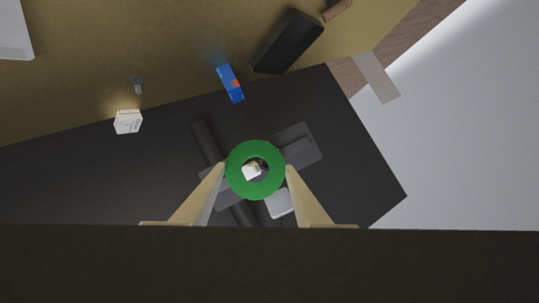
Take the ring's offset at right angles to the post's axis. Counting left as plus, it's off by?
7.5 mm
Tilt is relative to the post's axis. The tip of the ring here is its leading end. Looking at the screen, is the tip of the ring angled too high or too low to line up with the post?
Too low
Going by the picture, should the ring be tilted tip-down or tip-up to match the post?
tip-up
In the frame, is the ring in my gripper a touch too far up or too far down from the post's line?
down
